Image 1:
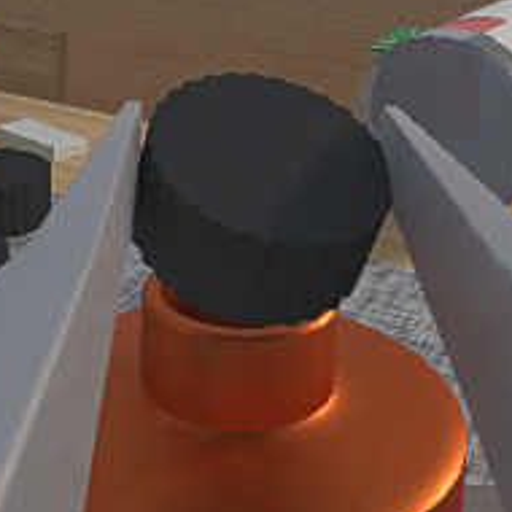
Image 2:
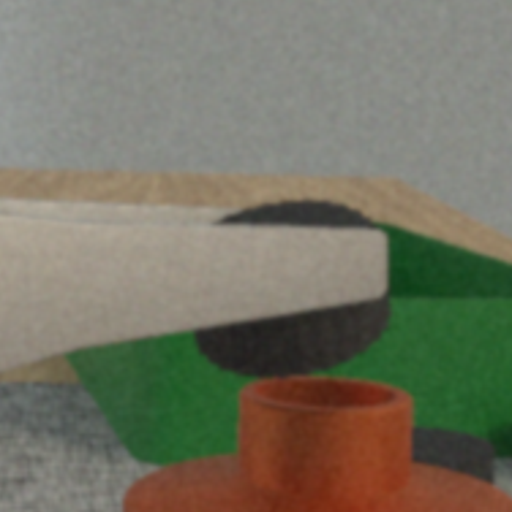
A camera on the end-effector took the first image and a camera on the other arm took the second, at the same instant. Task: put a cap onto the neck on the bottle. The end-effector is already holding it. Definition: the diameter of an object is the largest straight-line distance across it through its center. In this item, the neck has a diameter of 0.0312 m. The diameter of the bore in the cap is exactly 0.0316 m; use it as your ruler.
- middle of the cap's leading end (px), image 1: (246, 229)
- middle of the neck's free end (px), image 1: (240, 288)
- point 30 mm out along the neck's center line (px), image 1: (246, 104)
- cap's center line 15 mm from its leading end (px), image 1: (272, 153)
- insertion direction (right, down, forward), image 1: [-0.02, 0.98, 0.19]
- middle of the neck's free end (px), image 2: (325, 392)
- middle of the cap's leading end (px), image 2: (292, 322)
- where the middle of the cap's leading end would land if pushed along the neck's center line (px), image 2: (290, 396)
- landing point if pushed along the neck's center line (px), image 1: (243, 312)

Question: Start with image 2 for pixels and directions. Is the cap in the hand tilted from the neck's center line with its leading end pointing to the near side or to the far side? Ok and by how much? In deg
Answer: far side, 23°

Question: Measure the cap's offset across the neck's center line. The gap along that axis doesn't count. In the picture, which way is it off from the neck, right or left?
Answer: left

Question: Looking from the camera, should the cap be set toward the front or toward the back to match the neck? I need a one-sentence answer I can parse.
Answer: It should be set toward the back.

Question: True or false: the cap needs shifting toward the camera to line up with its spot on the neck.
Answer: False

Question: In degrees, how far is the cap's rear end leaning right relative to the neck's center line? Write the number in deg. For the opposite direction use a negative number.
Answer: -10

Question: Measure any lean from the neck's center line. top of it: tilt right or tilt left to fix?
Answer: right

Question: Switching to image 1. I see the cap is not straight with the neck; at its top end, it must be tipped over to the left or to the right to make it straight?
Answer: It must be tipped to the left.

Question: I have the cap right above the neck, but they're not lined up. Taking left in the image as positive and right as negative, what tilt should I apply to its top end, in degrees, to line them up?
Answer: 13°
